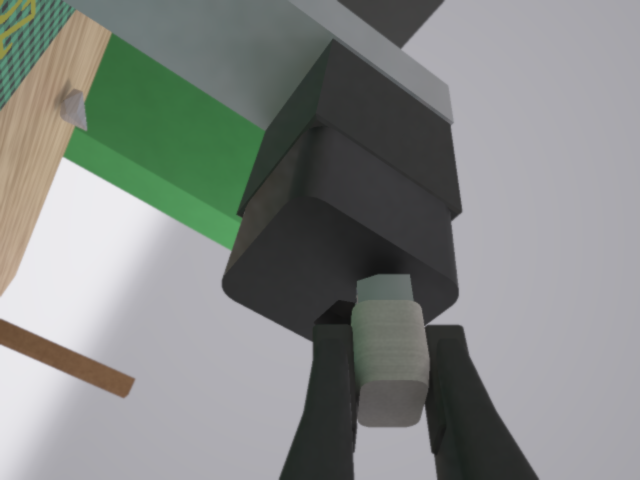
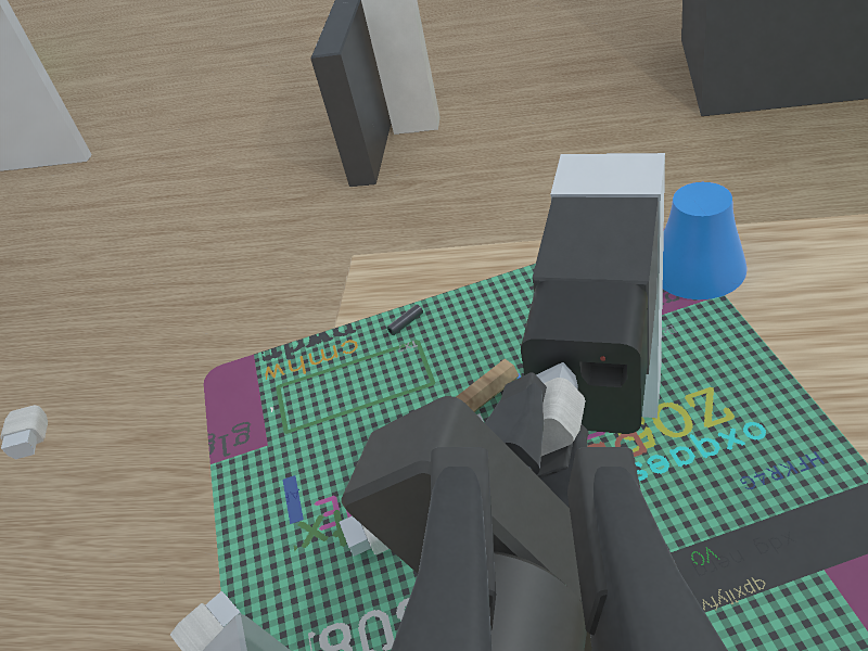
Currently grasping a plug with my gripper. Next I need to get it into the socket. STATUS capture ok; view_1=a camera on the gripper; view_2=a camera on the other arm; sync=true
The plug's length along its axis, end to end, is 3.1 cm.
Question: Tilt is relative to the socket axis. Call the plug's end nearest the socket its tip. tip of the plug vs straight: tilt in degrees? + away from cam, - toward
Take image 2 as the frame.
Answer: +7°
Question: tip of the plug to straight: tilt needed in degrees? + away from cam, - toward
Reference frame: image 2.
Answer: -7°
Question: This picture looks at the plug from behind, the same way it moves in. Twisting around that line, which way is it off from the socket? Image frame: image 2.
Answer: Counterclockwise.
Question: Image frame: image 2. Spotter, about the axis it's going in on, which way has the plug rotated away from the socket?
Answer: Counterclockwise
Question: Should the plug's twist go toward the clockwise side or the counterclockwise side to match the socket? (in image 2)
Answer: clockwise
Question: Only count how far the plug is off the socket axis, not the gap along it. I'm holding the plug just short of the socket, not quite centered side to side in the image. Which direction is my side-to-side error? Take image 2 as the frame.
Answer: Leftward.
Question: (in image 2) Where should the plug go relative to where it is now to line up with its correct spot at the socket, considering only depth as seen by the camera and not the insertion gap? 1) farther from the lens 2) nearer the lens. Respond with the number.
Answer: 2
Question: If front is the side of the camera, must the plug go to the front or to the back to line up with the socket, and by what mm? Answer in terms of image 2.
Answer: To the front, 4.3 mm.
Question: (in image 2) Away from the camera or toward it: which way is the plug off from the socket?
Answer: away
